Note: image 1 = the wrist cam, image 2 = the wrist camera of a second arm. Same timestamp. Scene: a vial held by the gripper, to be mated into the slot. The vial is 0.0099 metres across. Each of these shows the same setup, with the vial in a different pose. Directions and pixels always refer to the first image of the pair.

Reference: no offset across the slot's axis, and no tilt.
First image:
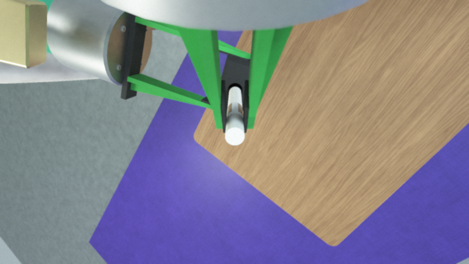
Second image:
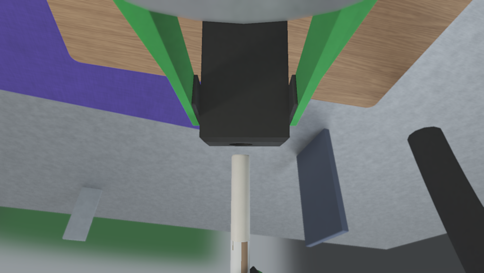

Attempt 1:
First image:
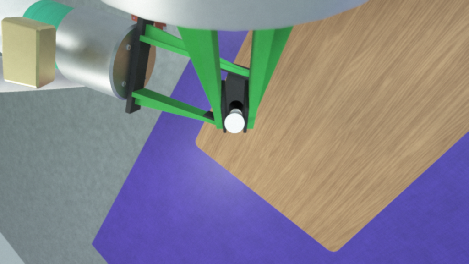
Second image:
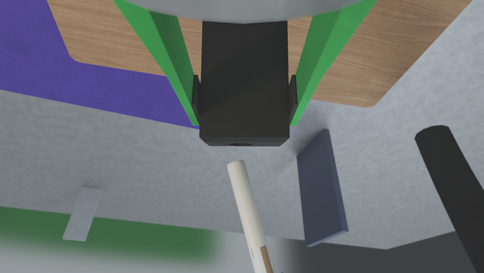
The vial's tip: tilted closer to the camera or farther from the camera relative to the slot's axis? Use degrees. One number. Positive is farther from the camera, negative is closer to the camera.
17
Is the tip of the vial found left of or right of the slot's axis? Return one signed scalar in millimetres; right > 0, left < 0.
-0.1
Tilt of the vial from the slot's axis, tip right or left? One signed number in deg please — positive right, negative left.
0
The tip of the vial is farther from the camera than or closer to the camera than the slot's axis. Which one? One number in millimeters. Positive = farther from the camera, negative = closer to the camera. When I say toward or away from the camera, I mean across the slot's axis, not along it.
3.1
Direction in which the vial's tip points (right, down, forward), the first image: [0.01, -0.12, 0.99]

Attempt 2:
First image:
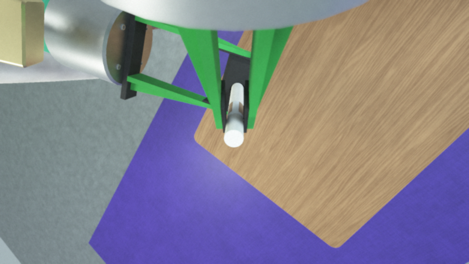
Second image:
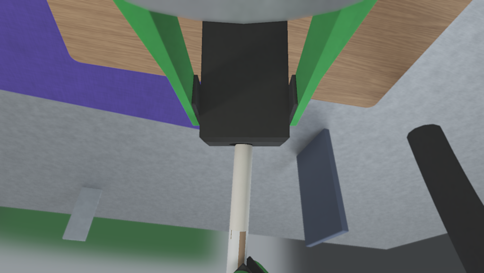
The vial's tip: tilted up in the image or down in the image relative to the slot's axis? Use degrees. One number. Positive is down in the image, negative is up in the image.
-3
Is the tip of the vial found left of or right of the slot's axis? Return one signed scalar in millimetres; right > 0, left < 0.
-0.2
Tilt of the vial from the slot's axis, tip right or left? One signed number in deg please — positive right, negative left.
2
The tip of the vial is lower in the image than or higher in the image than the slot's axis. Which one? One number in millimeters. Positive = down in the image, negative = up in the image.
-1.9
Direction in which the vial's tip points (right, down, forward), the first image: [0.03, -0.44, 0.90]

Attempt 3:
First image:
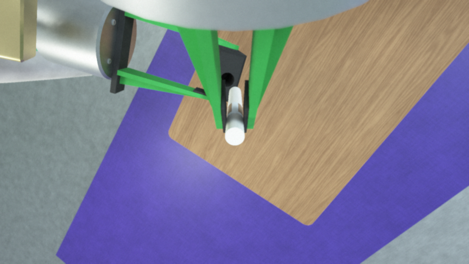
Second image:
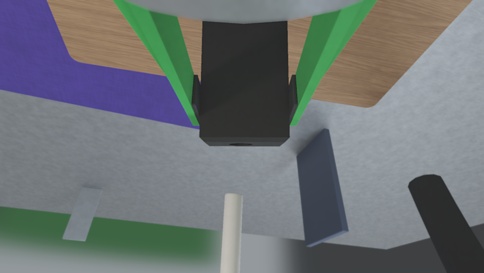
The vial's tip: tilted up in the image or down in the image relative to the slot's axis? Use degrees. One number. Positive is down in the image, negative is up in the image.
0
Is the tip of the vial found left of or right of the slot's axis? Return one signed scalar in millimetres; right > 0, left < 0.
3.1
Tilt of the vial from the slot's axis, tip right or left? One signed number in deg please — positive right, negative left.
9
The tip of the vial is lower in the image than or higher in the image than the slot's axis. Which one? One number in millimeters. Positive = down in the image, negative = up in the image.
4.8
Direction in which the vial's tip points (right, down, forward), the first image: [0.00, -0.40, 0.92]

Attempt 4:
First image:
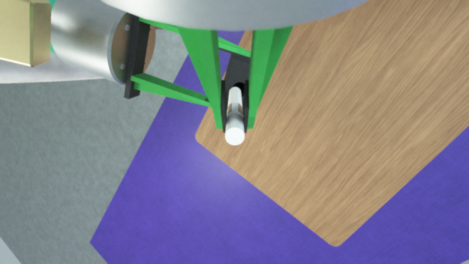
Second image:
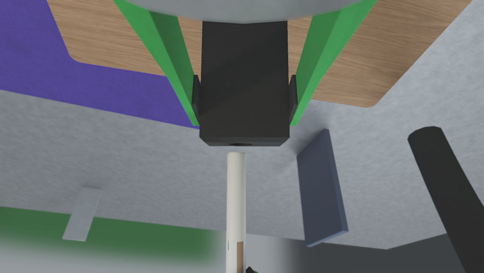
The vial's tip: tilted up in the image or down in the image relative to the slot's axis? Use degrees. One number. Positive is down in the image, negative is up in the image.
0
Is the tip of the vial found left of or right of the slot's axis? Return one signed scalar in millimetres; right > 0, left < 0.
-3.9
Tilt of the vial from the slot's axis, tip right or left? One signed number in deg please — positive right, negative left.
0
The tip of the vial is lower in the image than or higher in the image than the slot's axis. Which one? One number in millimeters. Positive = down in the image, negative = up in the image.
1.1
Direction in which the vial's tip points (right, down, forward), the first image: [0.00, -0.40, 0.92]

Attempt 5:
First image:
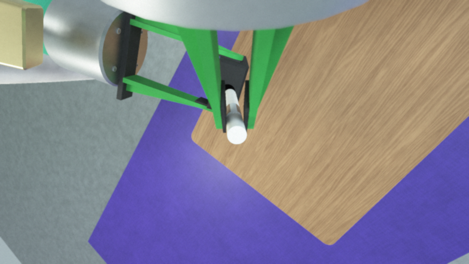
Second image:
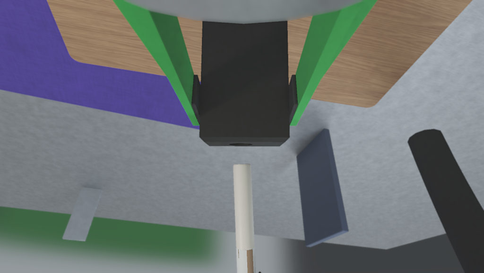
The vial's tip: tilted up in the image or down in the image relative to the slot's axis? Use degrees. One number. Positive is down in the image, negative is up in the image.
2
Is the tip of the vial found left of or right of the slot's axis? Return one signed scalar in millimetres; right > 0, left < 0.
2.3
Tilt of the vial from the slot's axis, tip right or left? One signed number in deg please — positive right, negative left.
-3
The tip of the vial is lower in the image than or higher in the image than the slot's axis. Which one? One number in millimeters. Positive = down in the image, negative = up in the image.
0.0
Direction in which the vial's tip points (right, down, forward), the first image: [-0.06, -0.37, 0.93]
